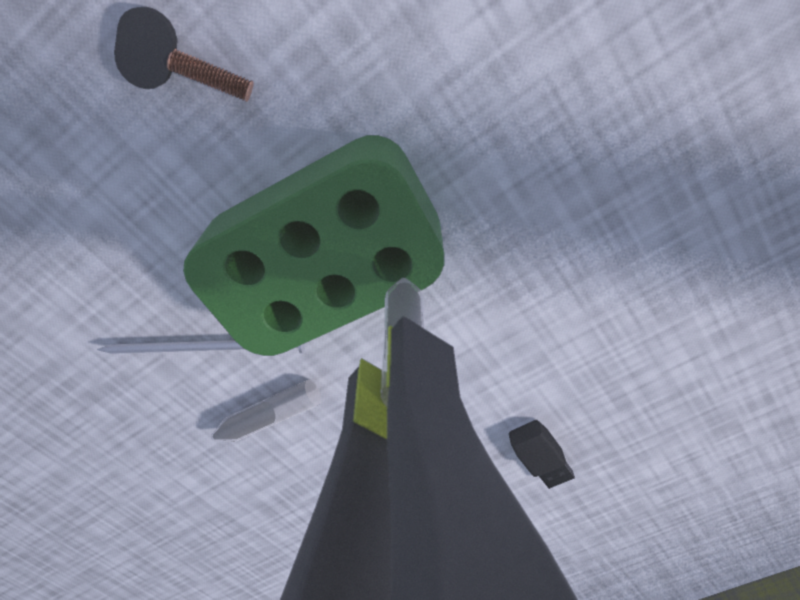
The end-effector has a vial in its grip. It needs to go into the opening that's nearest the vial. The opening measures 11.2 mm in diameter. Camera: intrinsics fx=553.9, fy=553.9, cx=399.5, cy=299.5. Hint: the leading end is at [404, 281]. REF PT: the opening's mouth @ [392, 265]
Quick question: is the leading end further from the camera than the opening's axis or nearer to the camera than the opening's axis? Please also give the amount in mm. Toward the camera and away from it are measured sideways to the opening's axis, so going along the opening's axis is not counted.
further, 3.7 mm
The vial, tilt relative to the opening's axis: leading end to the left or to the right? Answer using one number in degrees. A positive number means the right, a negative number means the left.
0
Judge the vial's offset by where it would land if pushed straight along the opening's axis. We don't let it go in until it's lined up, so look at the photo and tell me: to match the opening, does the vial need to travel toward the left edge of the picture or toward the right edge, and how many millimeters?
Toward the left edge, 3.4 mm
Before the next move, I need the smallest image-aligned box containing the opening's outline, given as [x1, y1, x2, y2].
[372, 247, 412, 282]
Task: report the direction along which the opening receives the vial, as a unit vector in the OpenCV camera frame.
[0.01, -0.53, 0.85]
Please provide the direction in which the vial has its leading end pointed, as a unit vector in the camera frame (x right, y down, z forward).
[0.00, -0.53, 0.85]
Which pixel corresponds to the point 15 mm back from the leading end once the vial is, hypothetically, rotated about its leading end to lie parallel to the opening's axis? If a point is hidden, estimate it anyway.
[404, 311]
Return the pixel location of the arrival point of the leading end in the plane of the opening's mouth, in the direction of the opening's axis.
[404, 277]
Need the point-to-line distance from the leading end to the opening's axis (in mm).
5.0 mm
